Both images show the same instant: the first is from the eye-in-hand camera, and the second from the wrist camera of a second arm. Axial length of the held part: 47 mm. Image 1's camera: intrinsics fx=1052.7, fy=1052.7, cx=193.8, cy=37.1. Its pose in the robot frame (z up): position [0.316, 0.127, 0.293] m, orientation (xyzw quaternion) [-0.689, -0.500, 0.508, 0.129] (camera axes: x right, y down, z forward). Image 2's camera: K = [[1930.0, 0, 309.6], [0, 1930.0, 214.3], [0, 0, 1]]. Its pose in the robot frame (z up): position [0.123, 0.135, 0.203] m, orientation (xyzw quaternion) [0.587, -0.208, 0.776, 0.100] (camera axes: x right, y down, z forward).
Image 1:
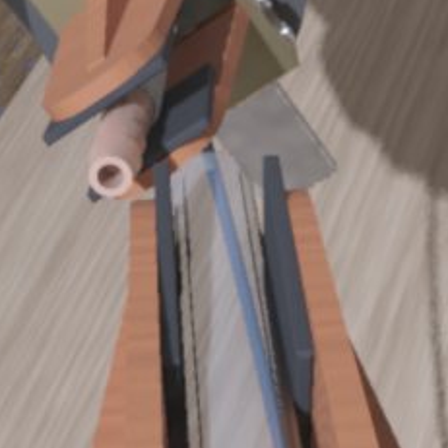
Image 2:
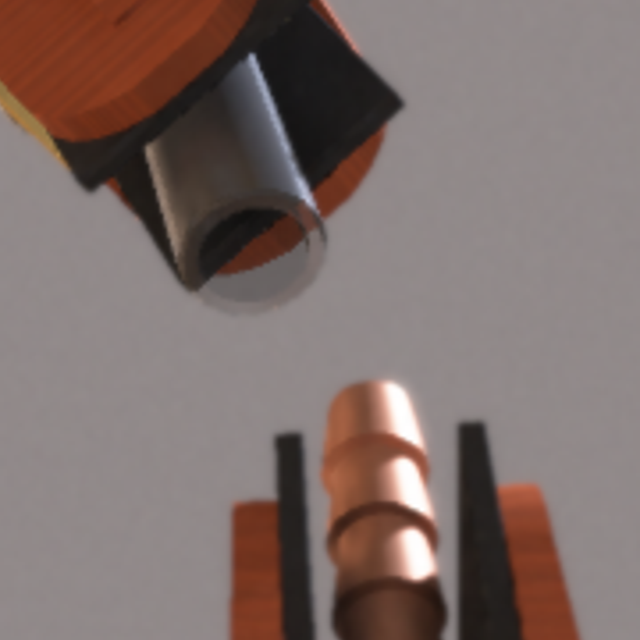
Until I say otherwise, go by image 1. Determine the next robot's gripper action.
Swing the held part's rear end 6 degrees left and 8 degrees closer to the camera, pivoting on its leading end. Move the held part 11.9 mm left and 2.5 mm farther from the camera. Then slide it straight on.
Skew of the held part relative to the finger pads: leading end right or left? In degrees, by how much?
0 degrees
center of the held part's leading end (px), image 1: [212, 185]
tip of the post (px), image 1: [110, 176]
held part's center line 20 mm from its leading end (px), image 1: [225, 298]
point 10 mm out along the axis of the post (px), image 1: [99, 213]
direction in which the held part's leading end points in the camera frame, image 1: [-0.05, -0.43, 0.90]
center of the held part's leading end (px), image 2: [254, 255]
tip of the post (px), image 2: [368, 412]
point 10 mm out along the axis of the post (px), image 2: [359, 314]
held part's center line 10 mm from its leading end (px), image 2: [224, 170]
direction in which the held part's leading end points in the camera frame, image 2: [0.22, 0.54, -0.82]
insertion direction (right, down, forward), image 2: [0.04, 0.57, -0.82]
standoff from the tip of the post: 3.3 mm
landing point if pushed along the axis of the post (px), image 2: [255, 288]
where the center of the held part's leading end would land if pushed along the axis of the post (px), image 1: [212, 173]
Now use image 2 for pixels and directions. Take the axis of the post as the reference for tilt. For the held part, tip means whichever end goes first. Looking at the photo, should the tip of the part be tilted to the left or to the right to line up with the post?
To the left.
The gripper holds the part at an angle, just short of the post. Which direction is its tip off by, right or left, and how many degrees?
Right, 10 degrees
